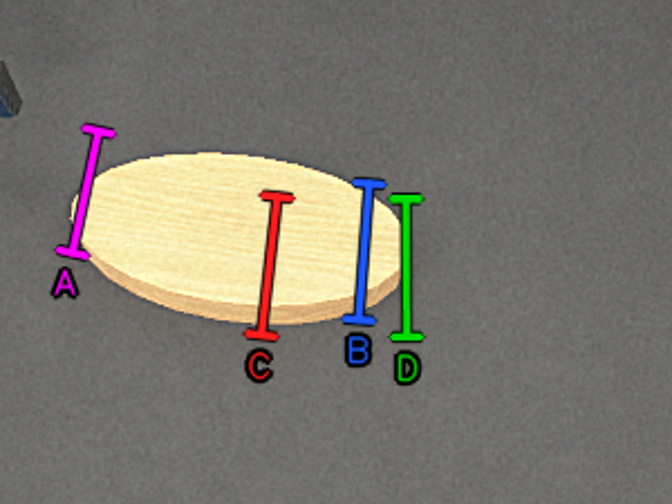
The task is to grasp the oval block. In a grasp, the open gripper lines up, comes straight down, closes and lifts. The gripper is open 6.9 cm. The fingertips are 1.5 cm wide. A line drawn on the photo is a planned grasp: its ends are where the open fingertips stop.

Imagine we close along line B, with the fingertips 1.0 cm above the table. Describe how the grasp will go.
It's held firmly, and lifts cleanly.
